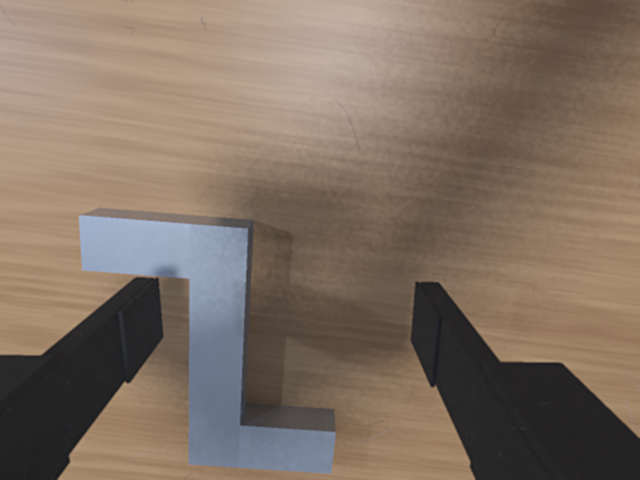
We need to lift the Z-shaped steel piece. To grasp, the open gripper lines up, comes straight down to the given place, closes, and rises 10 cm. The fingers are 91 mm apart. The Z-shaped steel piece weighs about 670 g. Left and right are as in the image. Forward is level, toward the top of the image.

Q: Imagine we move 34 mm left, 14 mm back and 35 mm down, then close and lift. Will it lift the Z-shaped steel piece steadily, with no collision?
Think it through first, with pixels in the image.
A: Open fingertips: [117, 304] and [319, 308]
Their height above the table: 11 mm
Way in: clear.
The fingers overlap it by 7 mm from their tips.
Width at the pads: 24 mm
Once gripped, the pads press on it head-on.
Weight: about 670 g
Center of mass: [220, 346], 21 mm horizontally from the middle of where it's gripped
The pads can hold that.
Answer: Yes

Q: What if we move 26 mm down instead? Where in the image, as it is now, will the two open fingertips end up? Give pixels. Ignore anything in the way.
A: [183, 282] and [399, 286]

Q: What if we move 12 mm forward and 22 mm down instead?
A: [178, 258] and [402, 261]
